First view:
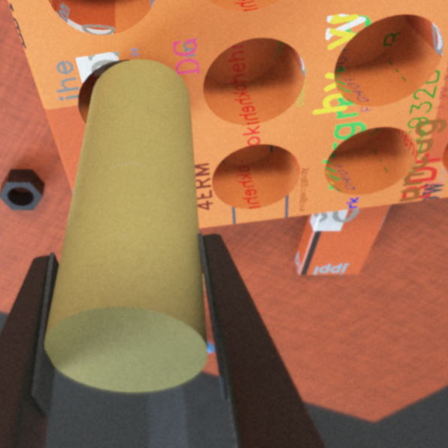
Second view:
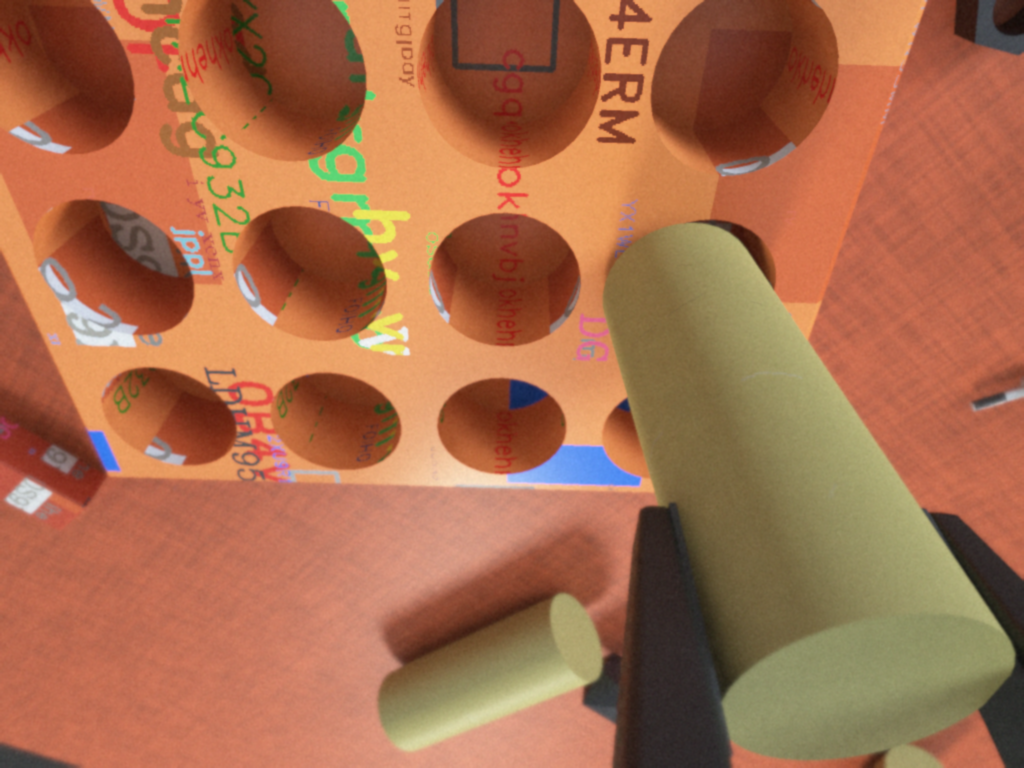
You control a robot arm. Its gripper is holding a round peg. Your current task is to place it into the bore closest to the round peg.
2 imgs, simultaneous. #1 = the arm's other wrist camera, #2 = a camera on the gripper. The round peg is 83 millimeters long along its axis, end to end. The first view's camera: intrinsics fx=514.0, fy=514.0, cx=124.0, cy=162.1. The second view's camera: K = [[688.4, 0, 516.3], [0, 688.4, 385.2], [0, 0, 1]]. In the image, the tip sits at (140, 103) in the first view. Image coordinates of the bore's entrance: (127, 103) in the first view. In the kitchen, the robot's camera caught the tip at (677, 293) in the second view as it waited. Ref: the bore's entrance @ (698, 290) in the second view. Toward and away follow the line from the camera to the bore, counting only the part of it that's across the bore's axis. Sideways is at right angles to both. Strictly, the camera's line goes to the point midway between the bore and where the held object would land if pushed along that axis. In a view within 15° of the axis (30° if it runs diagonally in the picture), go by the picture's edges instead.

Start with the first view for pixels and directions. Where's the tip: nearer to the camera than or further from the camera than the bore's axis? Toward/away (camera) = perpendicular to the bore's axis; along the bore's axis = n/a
Nearer
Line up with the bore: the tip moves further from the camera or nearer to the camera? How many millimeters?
0.8 mm further
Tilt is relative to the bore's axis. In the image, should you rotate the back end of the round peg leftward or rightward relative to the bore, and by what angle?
Rightward, 4°
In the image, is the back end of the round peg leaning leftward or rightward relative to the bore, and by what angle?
Leftward, 4°
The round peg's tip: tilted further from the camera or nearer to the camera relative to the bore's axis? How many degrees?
0°
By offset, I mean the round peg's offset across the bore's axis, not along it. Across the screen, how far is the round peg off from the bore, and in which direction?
4.2 mm to the right
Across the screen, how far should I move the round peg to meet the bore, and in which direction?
4.2 mm to the left
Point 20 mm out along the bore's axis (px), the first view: (127, 143)
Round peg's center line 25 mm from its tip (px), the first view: (137, 154)
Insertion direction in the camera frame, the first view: [-0.01, -0.64, 0.76]
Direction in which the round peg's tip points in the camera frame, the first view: [0.06, -0.65, 0.76]
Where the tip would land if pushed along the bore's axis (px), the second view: (676, 290)
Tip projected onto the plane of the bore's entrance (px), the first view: (140, 101)
